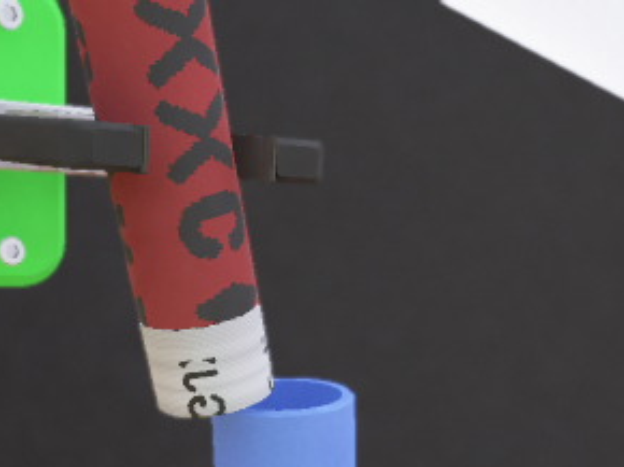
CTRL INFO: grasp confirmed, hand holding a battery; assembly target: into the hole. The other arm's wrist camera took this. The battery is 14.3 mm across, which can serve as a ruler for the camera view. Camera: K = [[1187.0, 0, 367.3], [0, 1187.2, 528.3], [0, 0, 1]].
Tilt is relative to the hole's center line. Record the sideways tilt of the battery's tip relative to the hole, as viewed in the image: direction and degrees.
Right, 8°

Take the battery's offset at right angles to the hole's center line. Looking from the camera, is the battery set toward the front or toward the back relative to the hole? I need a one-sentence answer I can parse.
It is set toward the front.

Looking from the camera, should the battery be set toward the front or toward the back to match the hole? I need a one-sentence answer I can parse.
It should be set toward the back.

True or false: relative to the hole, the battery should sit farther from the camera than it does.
True

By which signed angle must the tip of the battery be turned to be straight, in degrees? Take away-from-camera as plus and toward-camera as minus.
-5°

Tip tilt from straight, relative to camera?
5° away from the camera.

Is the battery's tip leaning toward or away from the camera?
It's leaning away from the camera.

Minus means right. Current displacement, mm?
8.3 mm

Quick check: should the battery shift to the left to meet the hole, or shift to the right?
It should shift to the right.
